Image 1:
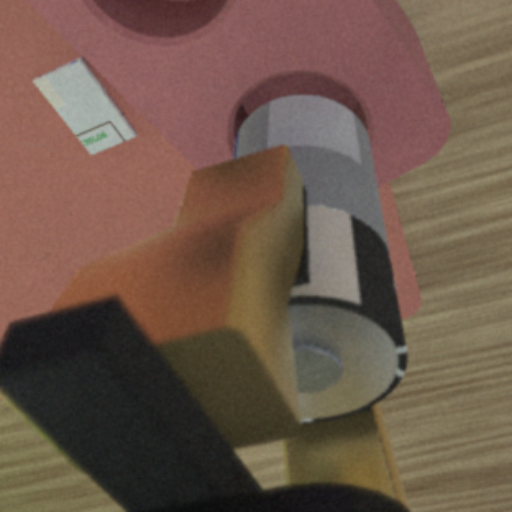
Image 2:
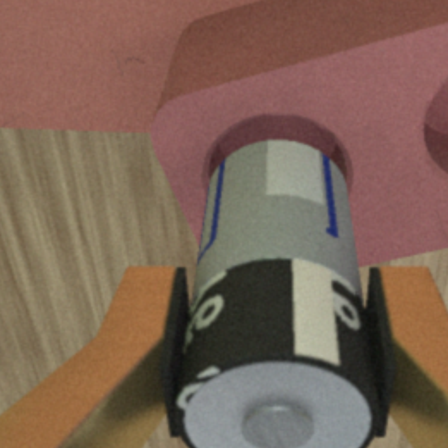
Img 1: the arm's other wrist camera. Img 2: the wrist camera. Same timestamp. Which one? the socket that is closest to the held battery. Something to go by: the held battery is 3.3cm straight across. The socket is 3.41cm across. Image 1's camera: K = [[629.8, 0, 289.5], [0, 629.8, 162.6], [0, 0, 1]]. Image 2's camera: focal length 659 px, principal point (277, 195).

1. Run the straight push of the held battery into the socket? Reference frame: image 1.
Yes. It's lined up and straight, so guide it straight in.
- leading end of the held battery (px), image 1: (302, 153)
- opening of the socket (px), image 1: (300, 136)
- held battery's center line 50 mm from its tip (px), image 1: (305, 314)
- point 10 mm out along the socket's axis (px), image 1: (300, 159)
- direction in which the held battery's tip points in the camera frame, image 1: [0.00, -0.58, 0.81]
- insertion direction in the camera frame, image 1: [0.00, -0.58, 0.81]
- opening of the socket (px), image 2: (277, 179)
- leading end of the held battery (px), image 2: (277, 199)
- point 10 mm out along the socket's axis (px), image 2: (277, 204)
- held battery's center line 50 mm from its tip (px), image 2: (277, 369)
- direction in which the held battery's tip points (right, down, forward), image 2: [0.00, -0.58, 0.81]
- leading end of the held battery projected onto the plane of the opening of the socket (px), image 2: (277, 180)
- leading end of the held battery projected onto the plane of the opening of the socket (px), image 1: (301, 135)

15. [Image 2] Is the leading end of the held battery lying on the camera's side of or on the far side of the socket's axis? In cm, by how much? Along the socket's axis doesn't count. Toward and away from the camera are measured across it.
far side, 0.04 cm

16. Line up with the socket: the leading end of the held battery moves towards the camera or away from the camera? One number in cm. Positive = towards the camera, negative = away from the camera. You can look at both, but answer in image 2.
0.04
